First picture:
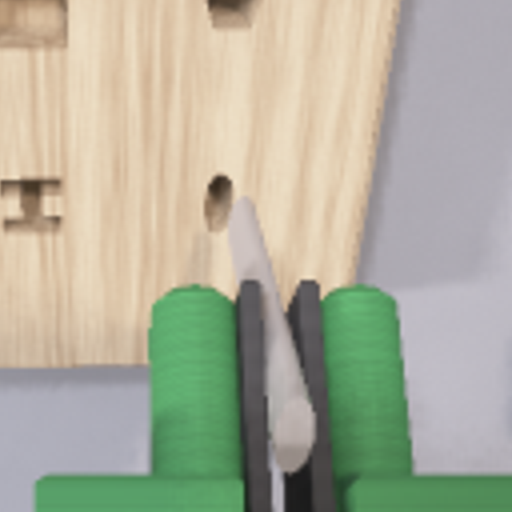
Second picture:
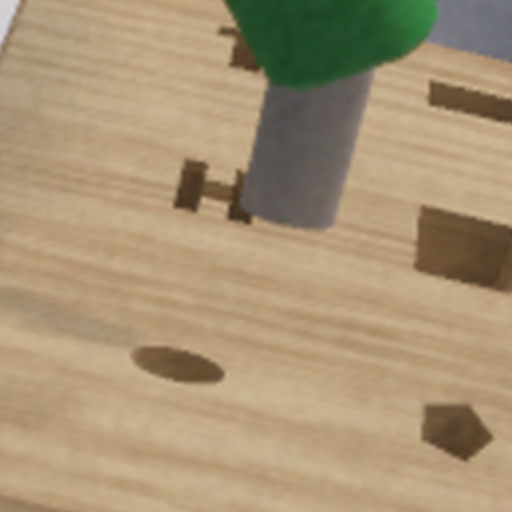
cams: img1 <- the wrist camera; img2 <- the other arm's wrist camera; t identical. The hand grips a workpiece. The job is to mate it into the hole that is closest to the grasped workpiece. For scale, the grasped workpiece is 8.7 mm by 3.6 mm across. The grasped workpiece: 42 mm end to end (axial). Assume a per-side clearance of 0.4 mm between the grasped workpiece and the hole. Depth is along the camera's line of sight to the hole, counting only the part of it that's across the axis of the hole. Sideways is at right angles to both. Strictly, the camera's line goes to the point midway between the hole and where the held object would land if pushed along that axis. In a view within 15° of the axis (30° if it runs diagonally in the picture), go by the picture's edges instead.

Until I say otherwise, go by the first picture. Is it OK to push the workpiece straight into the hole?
No. Tilt the workpiece's tail end 2.2 degrees to the right, pivoting on its tip. Shift the workpiece 1.9 mm to the left and 6.4 mm away from the viewer. Then guide it straight in.
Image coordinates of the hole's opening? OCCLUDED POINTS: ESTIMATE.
(219, 204)
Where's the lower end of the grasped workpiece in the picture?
(242, 228)
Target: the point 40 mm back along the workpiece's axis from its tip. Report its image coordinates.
(290, 421)
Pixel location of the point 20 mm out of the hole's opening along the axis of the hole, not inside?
(239, 269)
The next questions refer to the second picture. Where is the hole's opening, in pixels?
(177, 365)
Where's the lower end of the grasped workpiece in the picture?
(287, 213)
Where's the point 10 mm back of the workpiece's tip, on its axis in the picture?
(309, 124)
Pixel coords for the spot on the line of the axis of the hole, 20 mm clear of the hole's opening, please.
(211, 212)
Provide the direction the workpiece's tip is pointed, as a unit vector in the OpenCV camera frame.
[-0.06, 0.73, 0.69]
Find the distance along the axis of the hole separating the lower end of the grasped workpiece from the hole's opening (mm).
21.4 mm
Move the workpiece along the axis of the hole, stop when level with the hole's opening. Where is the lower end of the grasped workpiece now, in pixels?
(244, 377)
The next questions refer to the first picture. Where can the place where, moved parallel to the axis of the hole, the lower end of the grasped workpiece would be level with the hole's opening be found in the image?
(219, 161)
